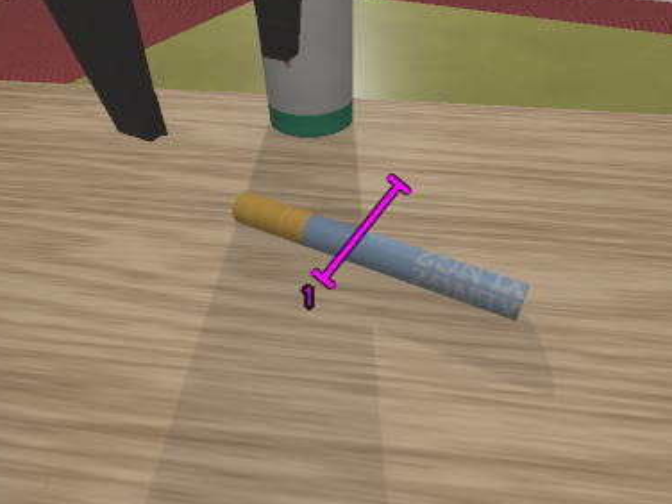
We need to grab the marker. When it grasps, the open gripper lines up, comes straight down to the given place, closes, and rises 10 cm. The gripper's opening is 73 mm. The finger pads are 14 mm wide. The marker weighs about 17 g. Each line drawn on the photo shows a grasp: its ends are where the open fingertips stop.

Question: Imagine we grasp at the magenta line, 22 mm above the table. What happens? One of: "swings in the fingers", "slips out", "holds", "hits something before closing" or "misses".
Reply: misses
